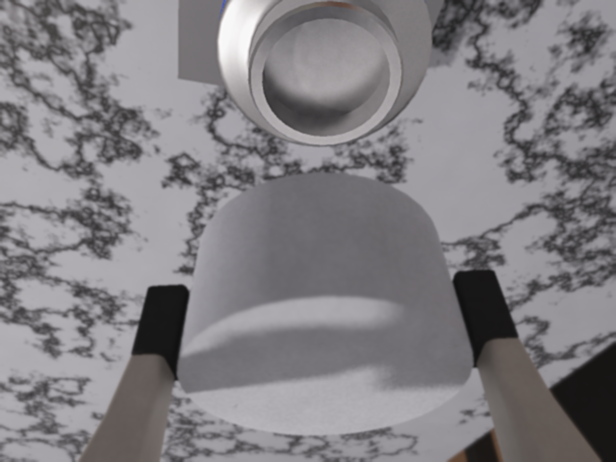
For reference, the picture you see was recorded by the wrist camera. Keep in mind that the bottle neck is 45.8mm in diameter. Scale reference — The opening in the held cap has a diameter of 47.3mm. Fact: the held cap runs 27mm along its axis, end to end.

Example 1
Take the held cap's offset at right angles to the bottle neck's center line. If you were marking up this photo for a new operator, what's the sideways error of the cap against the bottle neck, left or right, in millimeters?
Left, 4.9 mm
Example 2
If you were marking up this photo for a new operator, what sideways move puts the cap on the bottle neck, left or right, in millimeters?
Right, 4.9 mm
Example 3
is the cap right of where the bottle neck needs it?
no
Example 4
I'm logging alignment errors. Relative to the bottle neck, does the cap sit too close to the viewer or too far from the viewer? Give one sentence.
It sits too far from the viewer.
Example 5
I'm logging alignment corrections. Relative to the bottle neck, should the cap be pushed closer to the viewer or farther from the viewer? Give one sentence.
It should be pushed closer to the viewer.
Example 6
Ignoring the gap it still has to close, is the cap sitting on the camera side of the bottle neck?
No
